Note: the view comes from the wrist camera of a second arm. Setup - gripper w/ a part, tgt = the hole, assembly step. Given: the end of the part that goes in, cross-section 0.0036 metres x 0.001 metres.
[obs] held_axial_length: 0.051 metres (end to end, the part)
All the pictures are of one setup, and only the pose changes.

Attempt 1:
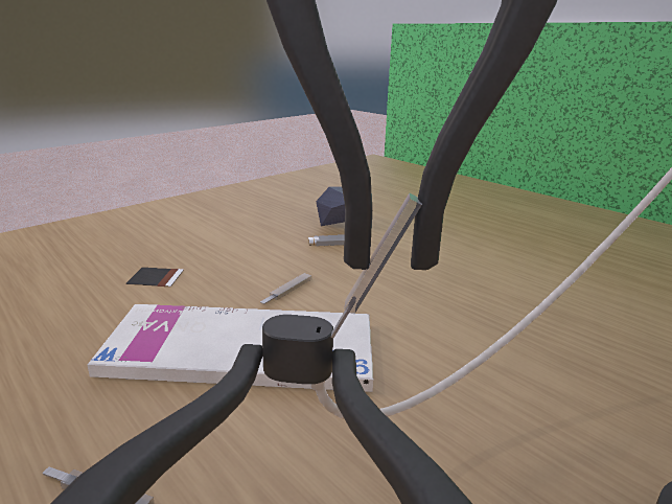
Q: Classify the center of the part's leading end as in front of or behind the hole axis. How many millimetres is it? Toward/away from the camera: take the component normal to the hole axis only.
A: 4.7 mm in front
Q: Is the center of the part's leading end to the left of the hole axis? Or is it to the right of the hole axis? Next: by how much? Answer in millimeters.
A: 4.7 mm right
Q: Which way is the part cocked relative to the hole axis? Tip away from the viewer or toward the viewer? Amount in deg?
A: 1° away
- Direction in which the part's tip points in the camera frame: [-0.44, 0.82, 0.36]

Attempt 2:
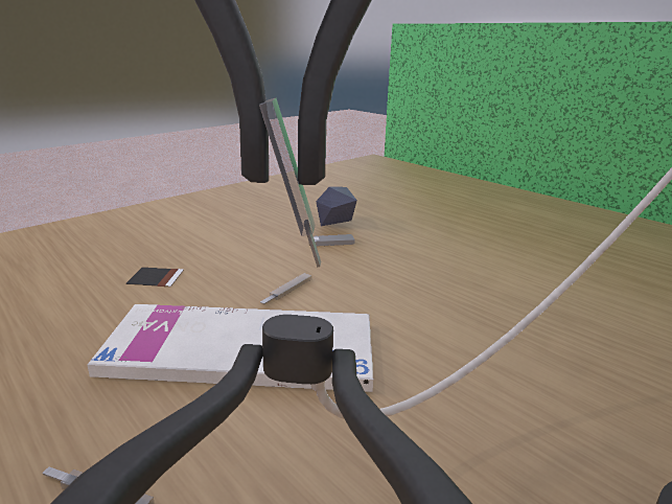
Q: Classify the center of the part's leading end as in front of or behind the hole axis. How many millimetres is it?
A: 1.3 mm in front
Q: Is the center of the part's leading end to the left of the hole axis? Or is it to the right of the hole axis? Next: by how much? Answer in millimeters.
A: 0.2 mm left
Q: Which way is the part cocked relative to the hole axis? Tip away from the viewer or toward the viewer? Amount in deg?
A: 2° away
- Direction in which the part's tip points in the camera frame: [0.28, 0.89, 0.37]

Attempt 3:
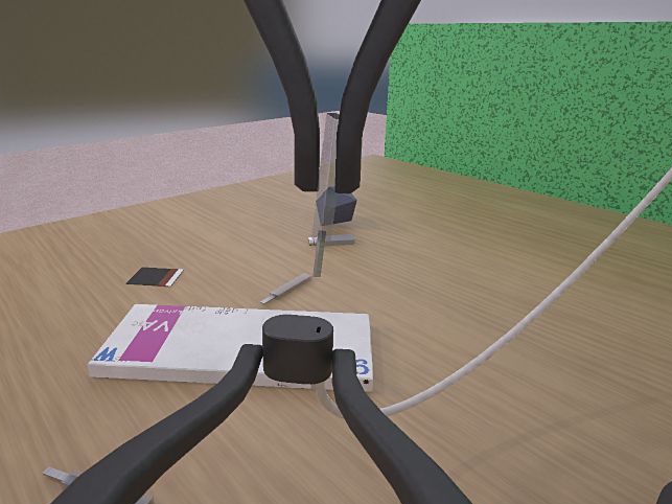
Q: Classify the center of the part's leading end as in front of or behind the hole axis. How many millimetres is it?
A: 0.7 mm behind
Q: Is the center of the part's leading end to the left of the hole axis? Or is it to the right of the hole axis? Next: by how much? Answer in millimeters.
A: 0.9 mm left
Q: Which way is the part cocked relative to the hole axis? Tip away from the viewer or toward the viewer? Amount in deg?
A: 20° toward
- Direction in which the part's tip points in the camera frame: [-0.12, 0.99, 0.02]

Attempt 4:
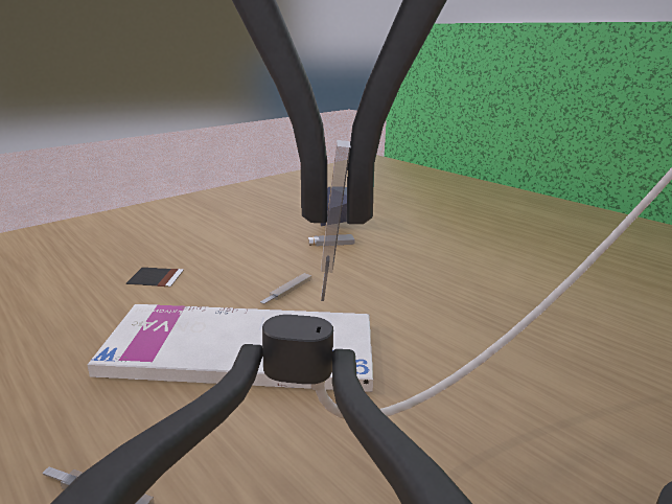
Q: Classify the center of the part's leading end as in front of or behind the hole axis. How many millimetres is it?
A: 1.8 mm behind
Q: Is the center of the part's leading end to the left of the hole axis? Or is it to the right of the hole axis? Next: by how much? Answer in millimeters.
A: 1.2 mm right
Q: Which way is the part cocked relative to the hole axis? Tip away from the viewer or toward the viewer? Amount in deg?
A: 4° away
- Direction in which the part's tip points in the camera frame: [-0.10, 0.90, 0.43]
